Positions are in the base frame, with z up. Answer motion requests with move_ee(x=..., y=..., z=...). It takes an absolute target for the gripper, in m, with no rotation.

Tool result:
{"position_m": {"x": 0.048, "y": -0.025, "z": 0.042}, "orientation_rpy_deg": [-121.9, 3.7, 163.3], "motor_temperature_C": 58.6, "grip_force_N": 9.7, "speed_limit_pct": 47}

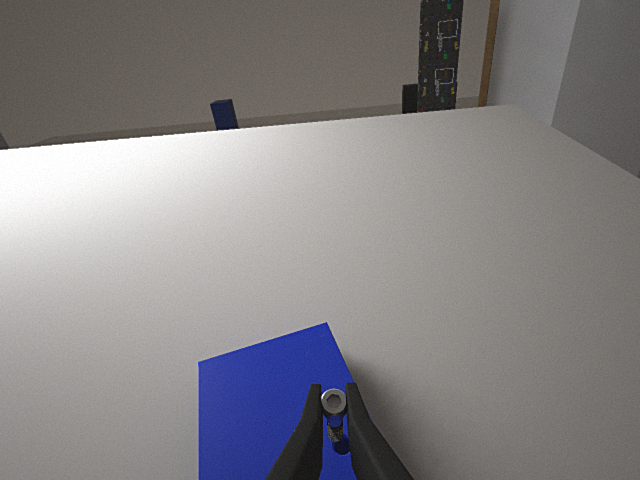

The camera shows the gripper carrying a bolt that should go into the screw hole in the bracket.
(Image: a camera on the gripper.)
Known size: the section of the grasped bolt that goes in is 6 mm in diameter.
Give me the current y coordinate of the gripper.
-0.025
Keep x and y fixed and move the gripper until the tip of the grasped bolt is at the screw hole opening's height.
move_ee(x=0.048, y=-0.025, z=0.034)
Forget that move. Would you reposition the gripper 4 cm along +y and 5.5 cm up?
move_ee(x=0.048, y=0.015, z=0.097)
